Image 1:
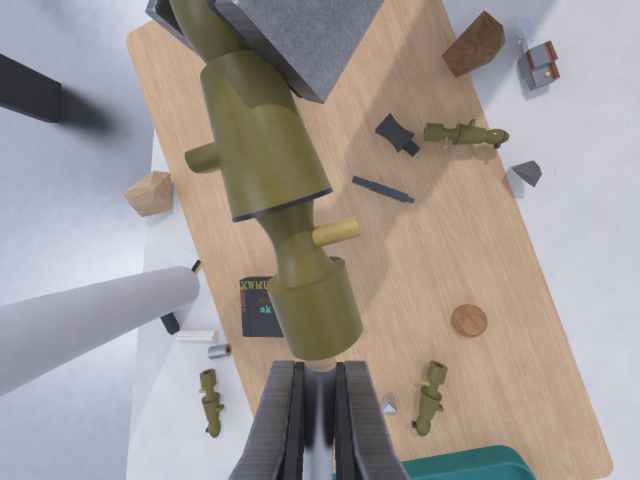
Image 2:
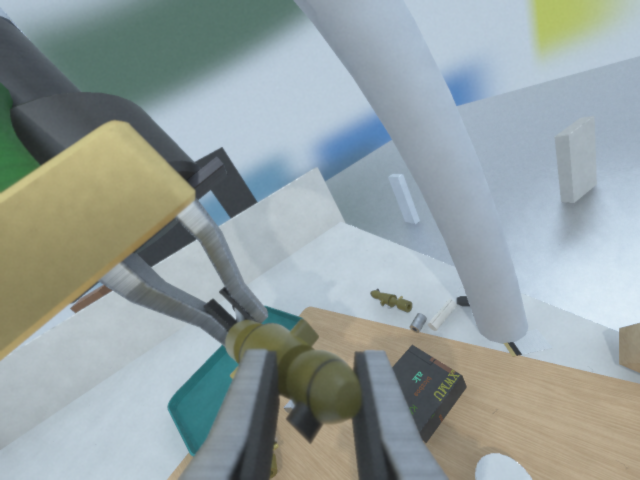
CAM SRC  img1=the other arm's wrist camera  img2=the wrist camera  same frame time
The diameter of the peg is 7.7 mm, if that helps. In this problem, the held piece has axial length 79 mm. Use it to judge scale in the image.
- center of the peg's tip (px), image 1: [320, 361]
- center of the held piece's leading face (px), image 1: [325, 333]
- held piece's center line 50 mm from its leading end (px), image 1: [251, 108]
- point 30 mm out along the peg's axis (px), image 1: [323, 238]
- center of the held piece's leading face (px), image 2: [245, 340]
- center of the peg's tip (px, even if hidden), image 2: [246, 332]
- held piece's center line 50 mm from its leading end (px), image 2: [290, 366]
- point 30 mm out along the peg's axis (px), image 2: [253, 365]
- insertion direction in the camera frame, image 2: [-0.36, -0.09, 0.93]
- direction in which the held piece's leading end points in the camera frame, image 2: [-0.52, 0.17, 0.84]
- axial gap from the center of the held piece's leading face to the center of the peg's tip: 7.6 mm
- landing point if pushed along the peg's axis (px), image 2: [243, 333]
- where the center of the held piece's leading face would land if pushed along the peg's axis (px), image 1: [324, 363]
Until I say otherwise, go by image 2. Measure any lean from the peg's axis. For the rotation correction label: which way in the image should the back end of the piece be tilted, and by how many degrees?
Left, 13°
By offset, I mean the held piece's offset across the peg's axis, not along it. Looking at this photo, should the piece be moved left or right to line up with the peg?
It should be moved right.
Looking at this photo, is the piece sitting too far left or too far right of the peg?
It's sitting too far left.
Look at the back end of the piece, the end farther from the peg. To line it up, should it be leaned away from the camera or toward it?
Away
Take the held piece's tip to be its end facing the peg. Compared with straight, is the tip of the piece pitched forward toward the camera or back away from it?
The tip is pitched back away from the camera.
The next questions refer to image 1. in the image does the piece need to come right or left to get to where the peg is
left
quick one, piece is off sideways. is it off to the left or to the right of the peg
to the right
